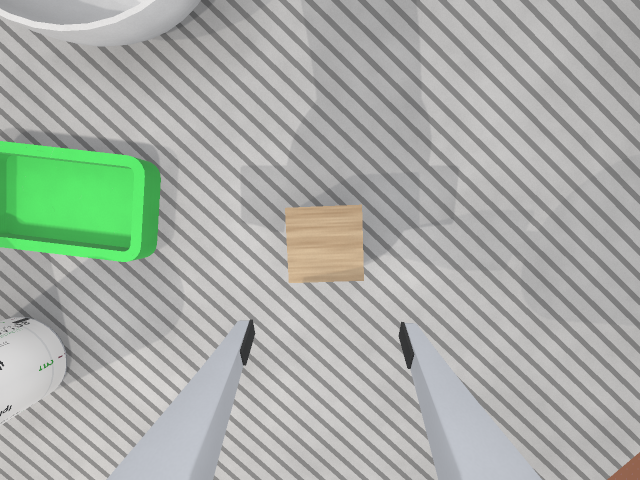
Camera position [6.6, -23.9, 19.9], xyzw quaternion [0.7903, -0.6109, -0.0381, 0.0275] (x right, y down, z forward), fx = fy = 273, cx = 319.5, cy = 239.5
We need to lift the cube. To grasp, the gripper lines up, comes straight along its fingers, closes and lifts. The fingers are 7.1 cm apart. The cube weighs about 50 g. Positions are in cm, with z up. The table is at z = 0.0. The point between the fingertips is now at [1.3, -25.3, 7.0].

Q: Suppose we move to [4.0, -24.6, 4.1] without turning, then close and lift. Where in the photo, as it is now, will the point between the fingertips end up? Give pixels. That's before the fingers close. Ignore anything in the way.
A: [327, 262]

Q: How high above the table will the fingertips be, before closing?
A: 4.1 cm

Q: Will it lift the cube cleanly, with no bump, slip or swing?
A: Yes
